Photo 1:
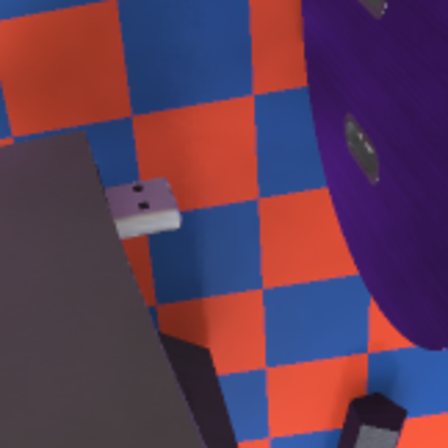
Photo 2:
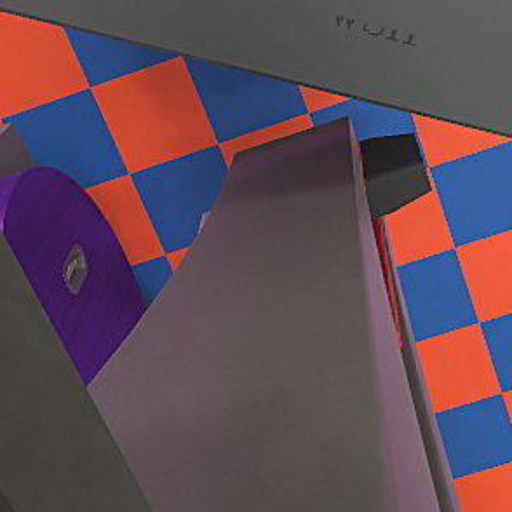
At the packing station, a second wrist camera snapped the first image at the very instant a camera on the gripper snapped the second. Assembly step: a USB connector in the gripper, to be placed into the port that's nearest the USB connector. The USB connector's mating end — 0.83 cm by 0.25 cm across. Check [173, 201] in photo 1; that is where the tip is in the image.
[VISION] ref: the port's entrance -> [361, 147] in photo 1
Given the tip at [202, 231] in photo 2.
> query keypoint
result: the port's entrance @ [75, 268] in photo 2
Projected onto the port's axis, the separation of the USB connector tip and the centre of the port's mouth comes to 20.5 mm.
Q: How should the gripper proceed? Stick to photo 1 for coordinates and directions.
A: Shift the USB connector 2.3 mm toward the top of the picture and 2.5 mm to the far side. Then push it straight in.

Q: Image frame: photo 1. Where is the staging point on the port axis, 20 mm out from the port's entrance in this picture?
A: [172, 179]

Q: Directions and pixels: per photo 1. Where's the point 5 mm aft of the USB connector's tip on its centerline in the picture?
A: [126, 210]

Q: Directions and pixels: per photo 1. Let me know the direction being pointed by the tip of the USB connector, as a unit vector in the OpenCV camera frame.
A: [0.98, -0.19, -0.05]

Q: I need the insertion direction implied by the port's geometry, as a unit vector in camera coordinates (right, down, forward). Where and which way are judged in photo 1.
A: [0.98, -0.16, -0.08]

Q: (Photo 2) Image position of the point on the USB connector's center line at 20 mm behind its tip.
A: [336, 188]

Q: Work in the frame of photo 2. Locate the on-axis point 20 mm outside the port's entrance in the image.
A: [203, 226]

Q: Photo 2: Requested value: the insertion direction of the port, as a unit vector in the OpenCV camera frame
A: [-0.94, 0.32, 0.09]

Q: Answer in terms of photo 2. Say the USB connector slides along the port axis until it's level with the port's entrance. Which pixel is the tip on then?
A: [69, 275]

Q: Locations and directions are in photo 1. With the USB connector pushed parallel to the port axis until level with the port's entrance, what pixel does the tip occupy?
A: [371, 168]

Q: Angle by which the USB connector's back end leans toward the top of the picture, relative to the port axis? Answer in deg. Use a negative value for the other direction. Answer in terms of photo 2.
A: -1
